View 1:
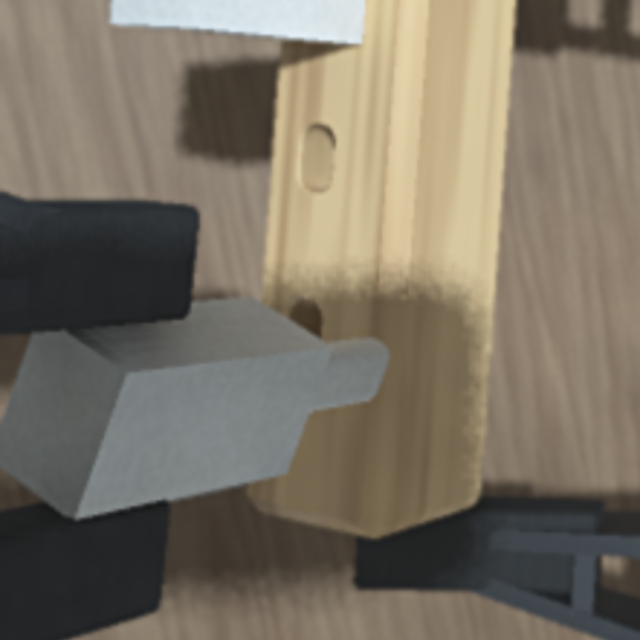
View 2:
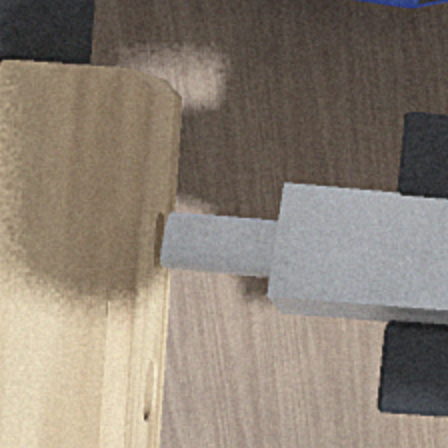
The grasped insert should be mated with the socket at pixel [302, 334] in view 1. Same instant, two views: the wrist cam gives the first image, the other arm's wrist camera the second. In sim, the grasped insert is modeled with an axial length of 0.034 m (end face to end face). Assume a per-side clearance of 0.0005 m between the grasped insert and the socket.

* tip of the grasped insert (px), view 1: (369, 368)
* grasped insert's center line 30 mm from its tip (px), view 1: (102, 409)
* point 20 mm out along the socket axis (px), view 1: (136, 358)
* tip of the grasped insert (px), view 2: (167, 240)
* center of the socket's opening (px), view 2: (160, 240)
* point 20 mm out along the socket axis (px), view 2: (319, 248)
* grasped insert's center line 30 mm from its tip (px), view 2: (432, 262)
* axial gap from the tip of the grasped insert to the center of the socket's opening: 4.4 mm
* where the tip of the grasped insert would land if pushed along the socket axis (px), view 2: (127, 238)
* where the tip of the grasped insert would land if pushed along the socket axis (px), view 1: (401, 363)

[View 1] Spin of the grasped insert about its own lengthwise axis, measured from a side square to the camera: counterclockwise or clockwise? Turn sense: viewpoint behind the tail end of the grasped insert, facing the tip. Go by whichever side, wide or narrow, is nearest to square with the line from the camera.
clockwise

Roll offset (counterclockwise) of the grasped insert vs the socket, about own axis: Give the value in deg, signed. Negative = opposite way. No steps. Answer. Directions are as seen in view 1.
-18

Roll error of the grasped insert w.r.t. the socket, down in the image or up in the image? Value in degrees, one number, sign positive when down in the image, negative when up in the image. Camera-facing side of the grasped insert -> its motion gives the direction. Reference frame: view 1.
18

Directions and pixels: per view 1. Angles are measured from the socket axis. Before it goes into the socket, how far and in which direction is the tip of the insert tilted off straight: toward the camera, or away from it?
2° away from the camera

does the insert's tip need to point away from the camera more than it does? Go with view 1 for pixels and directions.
no

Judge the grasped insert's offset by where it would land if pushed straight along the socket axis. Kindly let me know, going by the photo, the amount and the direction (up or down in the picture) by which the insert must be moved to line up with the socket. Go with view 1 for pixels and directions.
Up, 4.7 mm

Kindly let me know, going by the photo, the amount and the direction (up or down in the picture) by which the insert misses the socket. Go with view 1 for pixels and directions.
Down, 4.7 mm

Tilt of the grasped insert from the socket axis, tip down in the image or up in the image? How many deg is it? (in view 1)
down, 1 degree

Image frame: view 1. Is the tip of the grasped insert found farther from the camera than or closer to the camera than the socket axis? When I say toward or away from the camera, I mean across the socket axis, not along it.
closer

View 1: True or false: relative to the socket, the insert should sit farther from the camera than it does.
True

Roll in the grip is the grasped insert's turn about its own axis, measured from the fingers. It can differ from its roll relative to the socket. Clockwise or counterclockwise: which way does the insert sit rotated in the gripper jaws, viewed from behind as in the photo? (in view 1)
Clockwise

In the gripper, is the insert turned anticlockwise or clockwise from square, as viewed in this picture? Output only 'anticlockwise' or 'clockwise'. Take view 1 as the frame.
clockwise
